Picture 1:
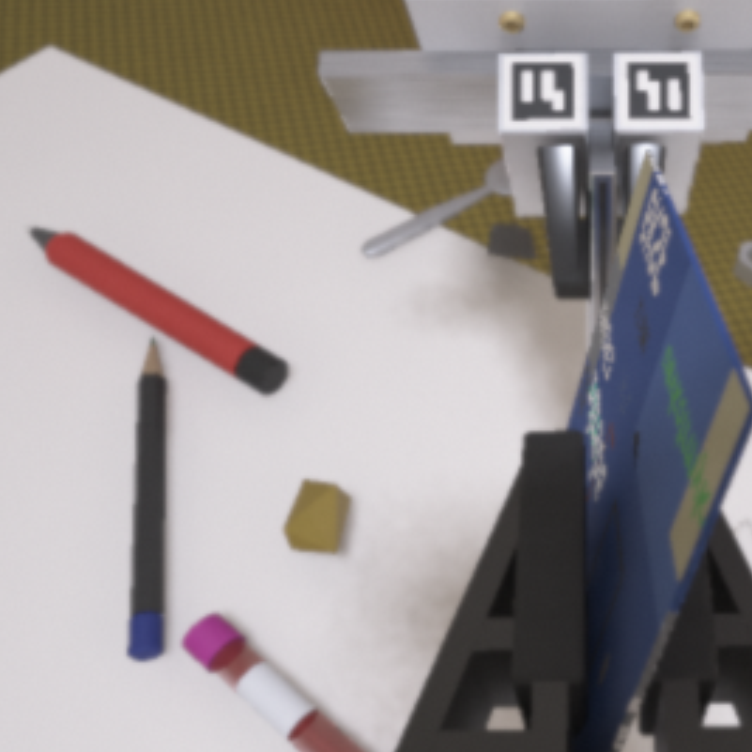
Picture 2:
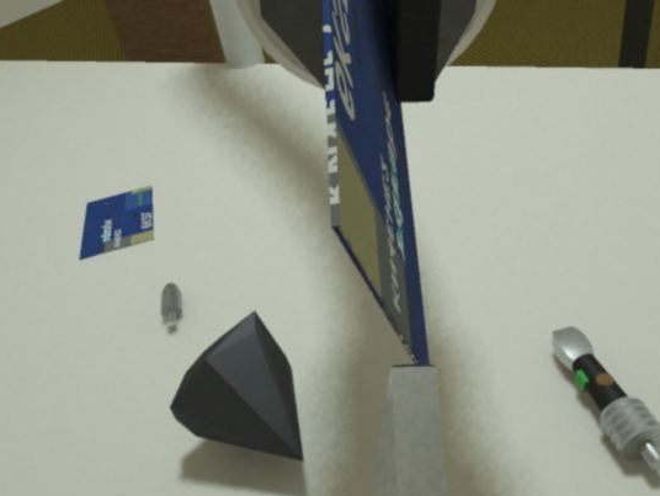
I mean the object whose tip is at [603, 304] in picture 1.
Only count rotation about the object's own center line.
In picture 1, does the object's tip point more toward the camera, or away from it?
Away
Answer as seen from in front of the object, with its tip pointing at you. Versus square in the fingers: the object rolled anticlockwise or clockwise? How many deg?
Anticlockwise, 15.6°
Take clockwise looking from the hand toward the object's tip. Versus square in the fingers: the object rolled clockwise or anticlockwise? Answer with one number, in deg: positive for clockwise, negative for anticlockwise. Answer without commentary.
15.6
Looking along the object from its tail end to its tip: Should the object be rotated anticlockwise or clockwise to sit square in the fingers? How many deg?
Anticlockwise, 15.6°
